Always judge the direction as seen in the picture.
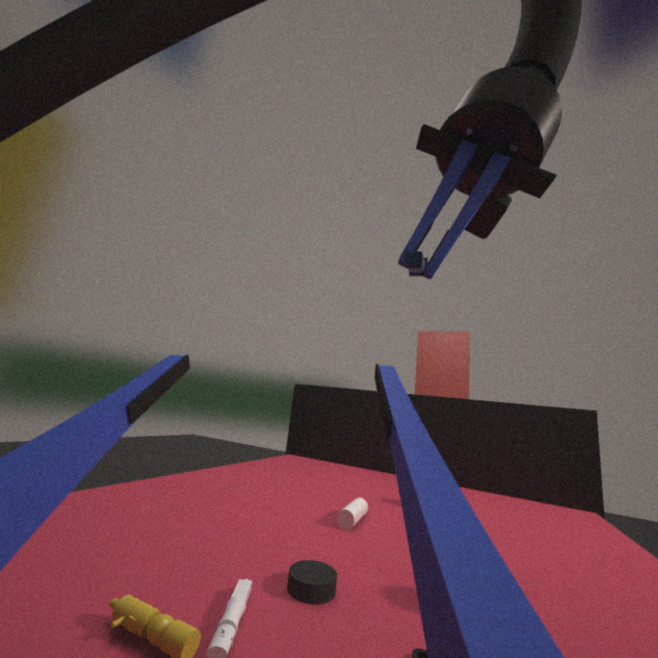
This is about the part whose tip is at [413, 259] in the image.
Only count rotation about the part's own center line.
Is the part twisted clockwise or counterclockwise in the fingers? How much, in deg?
counterclockwise, 27°
